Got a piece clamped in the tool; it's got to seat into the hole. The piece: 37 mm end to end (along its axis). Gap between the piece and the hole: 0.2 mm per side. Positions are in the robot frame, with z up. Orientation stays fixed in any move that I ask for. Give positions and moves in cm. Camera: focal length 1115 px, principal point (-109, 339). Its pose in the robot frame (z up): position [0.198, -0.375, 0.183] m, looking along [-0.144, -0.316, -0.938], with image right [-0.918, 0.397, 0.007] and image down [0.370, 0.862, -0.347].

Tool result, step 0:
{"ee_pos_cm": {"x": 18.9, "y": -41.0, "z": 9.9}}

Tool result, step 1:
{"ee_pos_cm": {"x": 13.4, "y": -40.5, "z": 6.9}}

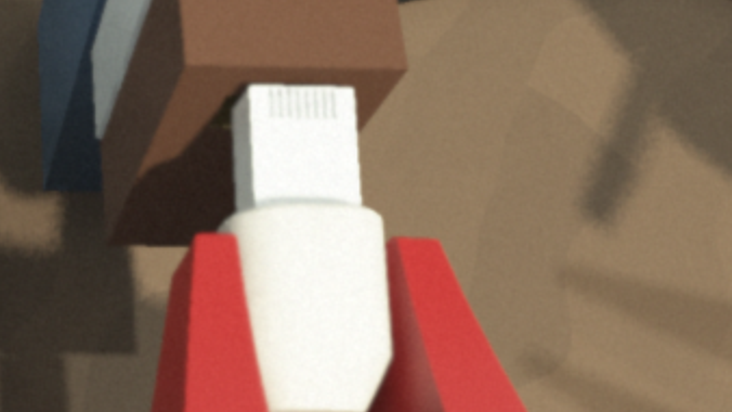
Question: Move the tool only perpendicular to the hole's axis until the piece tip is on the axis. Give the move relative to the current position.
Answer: {"x": 0.1, "y": 0.0, "z": -0.5}

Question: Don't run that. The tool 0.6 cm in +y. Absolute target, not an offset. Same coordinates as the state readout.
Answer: {"x": 13.4, "y": -39.9, "z": 6.9}

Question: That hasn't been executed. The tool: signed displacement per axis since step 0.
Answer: {"x": -5.5, "y": 0.5, "z": -3.0}
